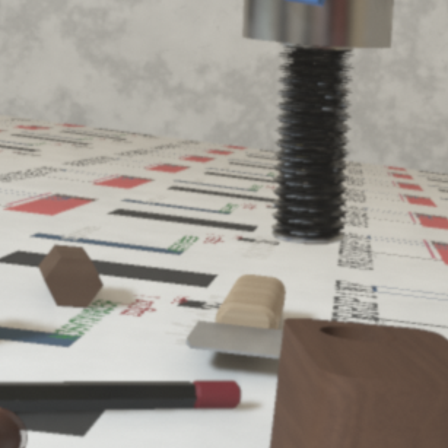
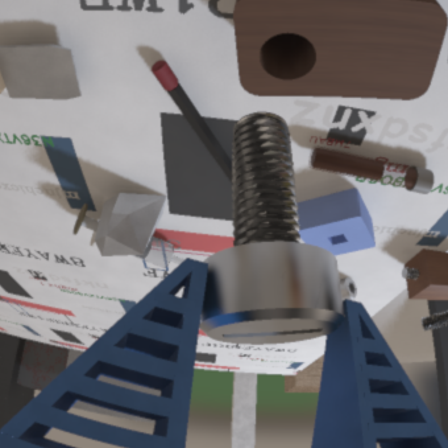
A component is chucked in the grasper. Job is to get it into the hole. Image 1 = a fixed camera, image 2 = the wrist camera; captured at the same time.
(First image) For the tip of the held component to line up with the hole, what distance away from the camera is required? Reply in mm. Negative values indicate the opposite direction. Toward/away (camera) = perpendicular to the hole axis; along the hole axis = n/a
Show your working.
The first image: leading end at (307, 237), hole at (358, 334)
The second image: leading end at (260, 129), hole at (287, 57)
Let g be the gap along the axis, d the offset away from the first image's camera, and s the offset to the right in the first image
s ≈ -13.1 mm
In the first image it looks 19.0 mm out along the axis: 0.99 g + 0.17 d = 19.0
In the second image it looks -7.8 mm across the axis (right is positive): -0.98 d + 0.2 s = -7.8
Solving: g = 18.3 mm, d = 5.3 mm
So: -5.3

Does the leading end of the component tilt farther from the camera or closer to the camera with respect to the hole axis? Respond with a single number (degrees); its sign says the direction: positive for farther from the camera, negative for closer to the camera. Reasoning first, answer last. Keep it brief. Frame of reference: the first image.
If it were straight, the component would be seen about 84° from end-on
It's seen about 79° from end-on
Its back end leans 84 - 79 = 5° closer to the camera, so its leading end points farther from the camera
So: 5

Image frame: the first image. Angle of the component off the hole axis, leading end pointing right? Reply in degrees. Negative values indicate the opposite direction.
4
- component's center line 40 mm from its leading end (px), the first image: (316, 46)
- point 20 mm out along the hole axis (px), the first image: (370, 240)
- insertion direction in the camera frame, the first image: [-0.13, 0.98, 0.15]
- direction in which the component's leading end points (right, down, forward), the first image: [-0.08, 0.97, 0.25]
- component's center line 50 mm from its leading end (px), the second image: (271, 310)
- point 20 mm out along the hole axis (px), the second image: (288, 100)
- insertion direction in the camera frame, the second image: [0.02, -0.81, 0.58]
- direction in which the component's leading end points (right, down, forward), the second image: [-0.06, -0.86, 0.51]
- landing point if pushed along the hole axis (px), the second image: (263, 89)
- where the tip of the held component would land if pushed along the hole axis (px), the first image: (298, 322)

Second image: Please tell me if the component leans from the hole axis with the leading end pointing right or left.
left

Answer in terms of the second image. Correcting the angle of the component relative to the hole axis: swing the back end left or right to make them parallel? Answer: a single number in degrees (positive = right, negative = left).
-5
